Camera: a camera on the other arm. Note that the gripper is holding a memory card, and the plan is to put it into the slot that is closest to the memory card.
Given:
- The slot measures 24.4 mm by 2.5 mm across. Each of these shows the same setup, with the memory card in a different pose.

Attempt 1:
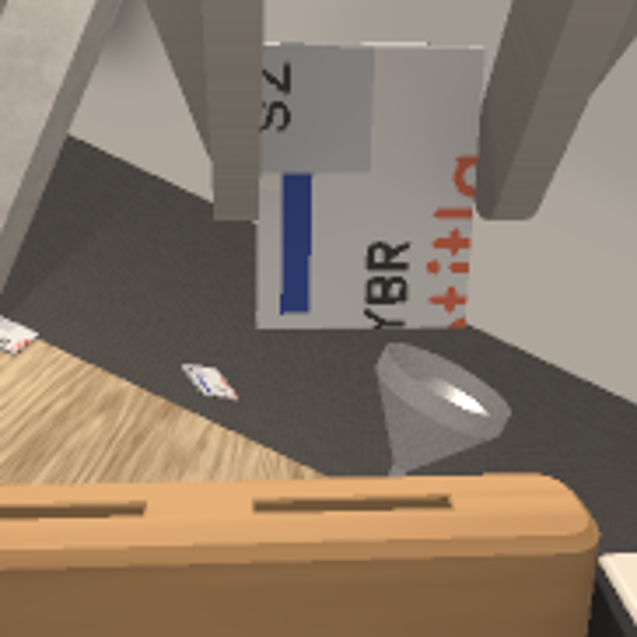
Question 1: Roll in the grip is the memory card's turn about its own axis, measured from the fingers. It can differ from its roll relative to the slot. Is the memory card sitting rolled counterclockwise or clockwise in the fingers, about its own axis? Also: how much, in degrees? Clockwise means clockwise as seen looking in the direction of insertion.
0°

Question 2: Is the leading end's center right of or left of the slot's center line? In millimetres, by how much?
0.0 mm

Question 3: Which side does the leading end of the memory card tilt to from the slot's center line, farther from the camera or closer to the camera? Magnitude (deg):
0°

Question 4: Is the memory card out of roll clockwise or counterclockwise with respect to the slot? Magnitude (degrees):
0°

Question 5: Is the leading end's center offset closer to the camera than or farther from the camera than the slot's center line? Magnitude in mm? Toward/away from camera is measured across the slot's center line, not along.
0.0 mm
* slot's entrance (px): (353, 503)
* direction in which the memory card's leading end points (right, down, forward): [-0.02, 0.97, 0.26]

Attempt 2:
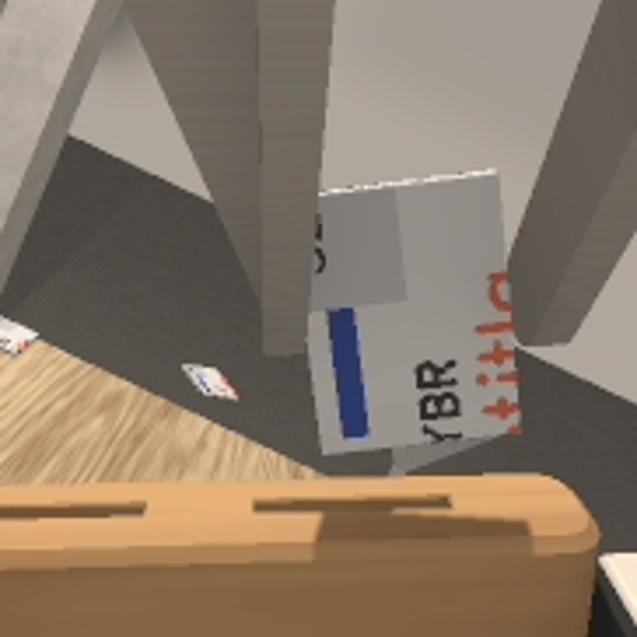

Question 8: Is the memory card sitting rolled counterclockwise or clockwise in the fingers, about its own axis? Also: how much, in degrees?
5° clockwise

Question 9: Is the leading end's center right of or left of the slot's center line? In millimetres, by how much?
7.7 mm right

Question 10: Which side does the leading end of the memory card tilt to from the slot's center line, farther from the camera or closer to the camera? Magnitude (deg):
2° closer

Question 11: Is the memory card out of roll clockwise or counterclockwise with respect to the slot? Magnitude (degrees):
4° clockwise

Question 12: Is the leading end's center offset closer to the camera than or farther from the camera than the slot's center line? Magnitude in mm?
2.1 mm farther
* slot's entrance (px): (353, 503)
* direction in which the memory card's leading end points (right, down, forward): [0.13, 0.97, 0.20]

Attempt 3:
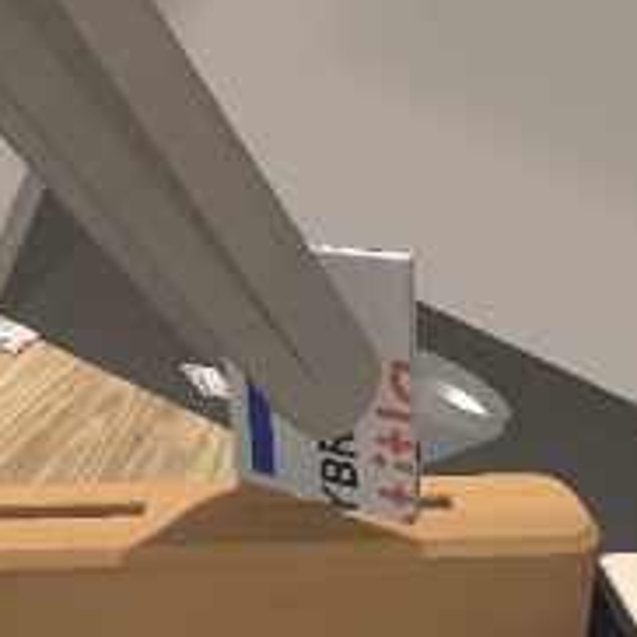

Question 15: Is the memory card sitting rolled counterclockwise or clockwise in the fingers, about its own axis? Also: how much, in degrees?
28° counterclockwise

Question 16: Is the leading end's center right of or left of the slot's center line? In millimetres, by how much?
3.6 mm left

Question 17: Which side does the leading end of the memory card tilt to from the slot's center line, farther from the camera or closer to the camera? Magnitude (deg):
1° farther

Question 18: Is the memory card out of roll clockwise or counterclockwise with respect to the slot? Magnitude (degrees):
32° clockwise

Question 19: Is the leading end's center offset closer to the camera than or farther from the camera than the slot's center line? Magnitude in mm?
1.2 mm closer
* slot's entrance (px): (353, 503)
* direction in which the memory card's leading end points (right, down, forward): [0.06, 0.96, 0.26]

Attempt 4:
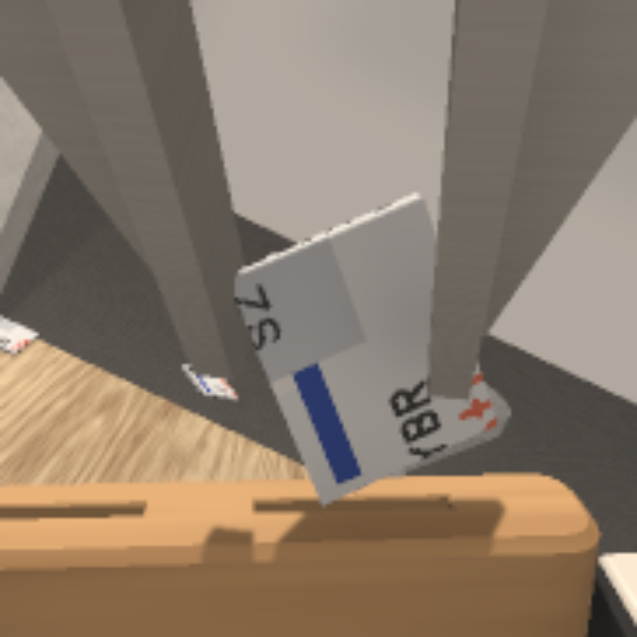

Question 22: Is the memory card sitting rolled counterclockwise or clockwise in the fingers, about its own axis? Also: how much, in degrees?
23° counterclockwise

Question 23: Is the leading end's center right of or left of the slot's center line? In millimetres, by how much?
6.6 mm right

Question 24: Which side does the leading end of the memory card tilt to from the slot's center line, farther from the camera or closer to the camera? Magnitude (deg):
7° farther

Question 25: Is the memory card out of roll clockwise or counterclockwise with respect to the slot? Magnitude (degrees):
9° counterclockwise

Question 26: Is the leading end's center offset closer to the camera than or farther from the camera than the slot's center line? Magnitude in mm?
3.2 mm farther
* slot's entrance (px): (353, 503)
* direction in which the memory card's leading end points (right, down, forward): [0.34, 0.89, 0.31]

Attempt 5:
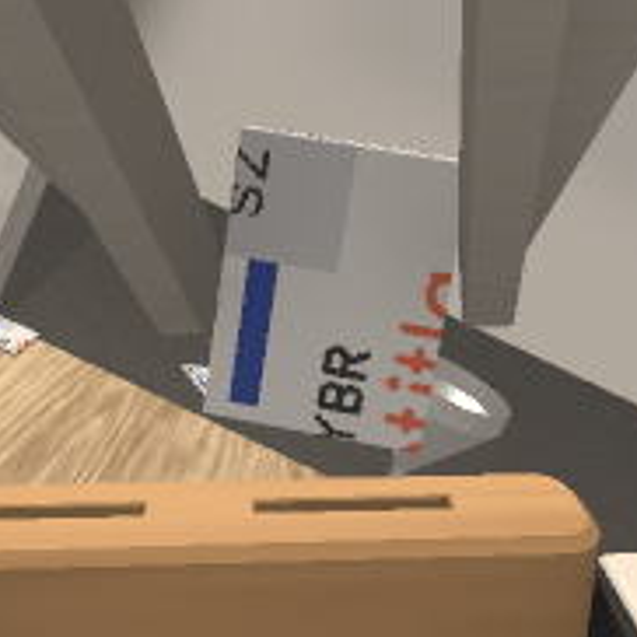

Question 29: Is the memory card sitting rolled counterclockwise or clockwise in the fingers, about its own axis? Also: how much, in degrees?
1° counterclockwise

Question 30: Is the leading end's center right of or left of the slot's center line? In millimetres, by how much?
5.3 mm left

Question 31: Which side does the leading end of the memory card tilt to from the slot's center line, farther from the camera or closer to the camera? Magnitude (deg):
5° closer

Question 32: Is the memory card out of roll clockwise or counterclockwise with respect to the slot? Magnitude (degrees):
11° clockwise

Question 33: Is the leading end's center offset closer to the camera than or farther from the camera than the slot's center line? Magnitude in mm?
7.5 mm closer
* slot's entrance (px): (353, 503)
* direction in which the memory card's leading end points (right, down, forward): [-0.15, 0.97, 0.19]

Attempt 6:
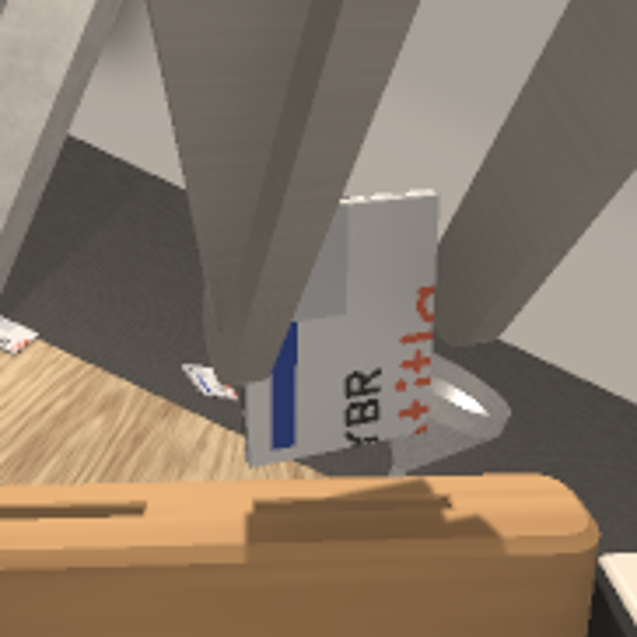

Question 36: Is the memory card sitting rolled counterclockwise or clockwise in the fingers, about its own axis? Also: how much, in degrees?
0°

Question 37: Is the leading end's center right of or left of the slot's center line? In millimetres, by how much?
2.1 mm left

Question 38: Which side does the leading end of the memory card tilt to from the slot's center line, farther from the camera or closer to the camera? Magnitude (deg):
2° farther

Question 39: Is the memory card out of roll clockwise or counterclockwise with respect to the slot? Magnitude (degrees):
17° counterclockwise

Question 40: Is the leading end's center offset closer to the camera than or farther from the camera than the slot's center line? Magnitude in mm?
3.6 mm farther
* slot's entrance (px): (353, 503)
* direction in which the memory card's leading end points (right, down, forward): [0.00, 0.96, 0.29]

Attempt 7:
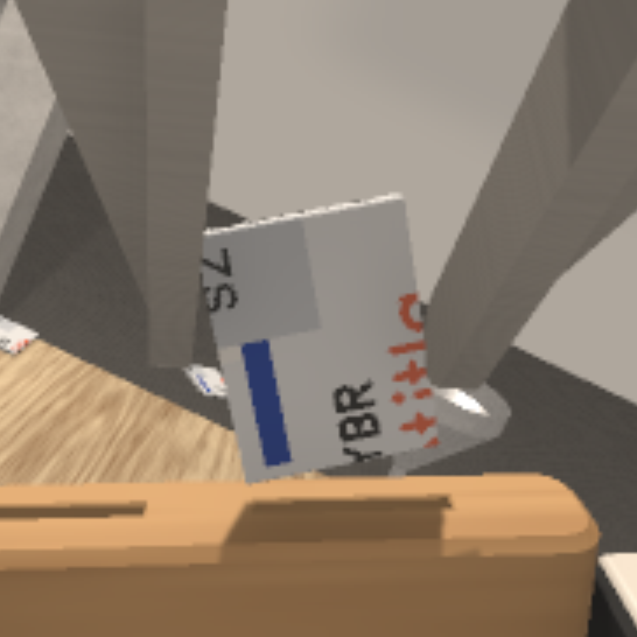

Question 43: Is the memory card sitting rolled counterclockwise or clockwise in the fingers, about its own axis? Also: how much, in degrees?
1° counterclockwise

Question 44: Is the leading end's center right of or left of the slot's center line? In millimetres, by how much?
1.6 mm left

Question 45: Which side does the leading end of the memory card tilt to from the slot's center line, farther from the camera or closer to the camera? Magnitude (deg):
2° farther

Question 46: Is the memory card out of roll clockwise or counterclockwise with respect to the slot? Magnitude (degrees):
2° counterclockwise

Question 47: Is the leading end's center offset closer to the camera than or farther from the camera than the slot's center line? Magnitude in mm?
1.3 mm farther
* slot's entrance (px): (353, 503)
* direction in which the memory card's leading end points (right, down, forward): [0.17, 0.95, 0.27]

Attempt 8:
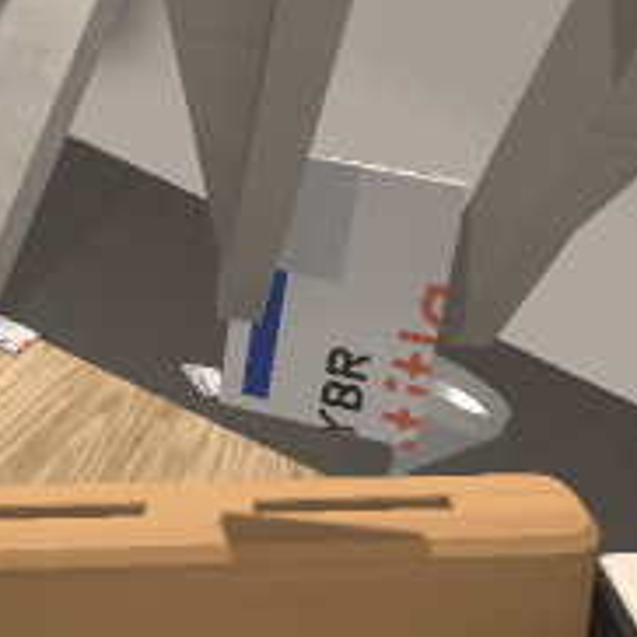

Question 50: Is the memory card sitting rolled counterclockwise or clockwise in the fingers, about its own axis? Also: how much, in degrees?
18° clockwise

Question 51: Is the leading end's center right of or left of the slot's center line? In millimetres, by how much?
4.9 mm left

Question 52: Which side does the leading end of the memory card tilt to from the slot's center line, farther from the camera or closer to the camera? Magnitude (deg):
1° closer

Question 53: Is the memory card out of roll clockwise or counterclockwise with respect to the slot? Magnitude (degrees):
16° clockwise

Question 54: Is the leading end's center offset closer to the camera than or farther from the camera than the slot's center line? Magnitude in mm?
0.3 mm farther
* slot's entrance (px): (353, 503)
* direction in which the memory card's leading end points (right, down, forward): [-0.15, 0.96, 0.24]
